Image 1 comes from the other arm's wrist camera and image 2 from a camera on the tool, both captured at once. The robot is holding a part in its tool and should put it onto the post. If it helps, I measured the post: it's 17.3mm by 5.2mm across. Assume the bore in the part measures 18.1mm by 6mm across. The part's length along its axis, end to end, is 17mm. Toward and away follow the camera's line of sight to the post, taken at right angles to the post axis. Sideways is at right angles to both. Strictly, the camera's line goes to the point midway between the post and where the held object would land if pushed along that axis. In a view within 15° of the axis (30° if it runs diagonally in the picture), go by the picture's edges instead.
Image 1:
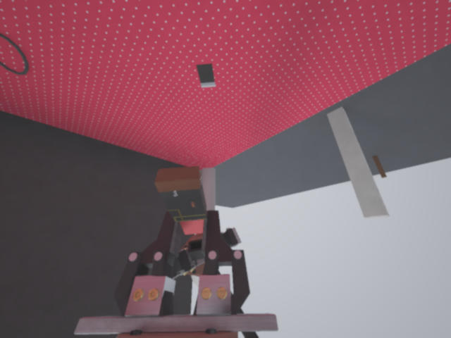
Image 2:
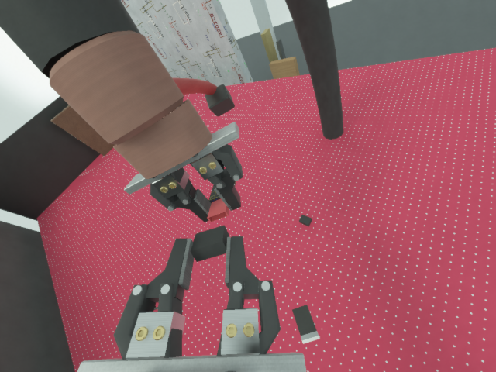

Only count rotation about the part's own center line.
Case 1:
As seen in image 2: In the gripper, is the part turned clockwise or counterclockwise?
Counterclockwise
